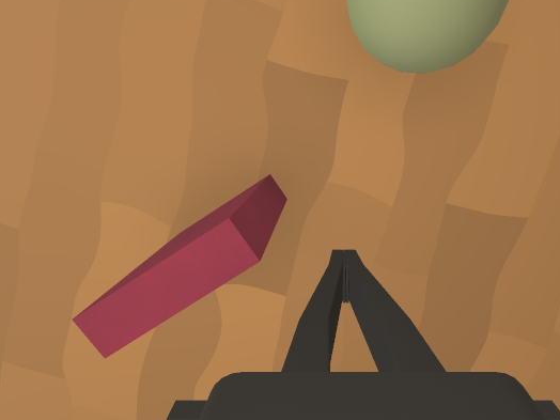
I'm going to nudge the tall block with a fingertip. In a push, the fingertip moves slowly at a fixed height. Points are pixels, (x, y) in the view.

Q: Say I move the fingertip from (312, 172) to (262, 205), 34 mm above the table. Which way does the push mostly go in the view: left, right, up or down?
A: left

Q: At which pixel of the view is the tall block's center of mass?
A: (208, 243)

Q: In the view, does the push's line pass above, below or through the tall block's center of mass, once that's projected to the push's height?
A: Through it

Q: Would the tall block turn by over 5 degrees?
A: No.
